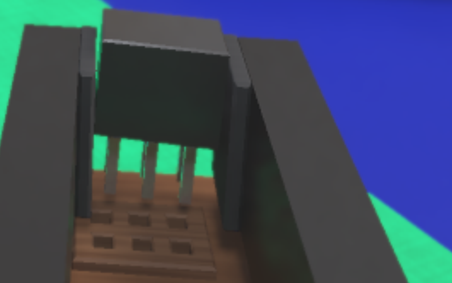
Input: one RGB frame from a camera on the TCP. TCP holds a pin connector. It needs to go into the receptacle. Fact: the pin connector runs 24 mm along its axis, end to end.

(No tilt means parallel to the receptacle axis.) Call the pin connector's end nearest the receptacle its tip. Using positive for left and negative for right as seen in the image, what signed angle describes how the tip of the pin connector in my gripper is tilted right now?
3°
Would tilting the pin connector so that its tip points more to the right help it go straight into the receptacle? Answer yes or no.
yes
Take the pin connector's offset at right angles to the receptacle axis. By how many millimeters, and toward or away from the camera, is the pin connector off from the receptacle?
7 mm away from the camera.
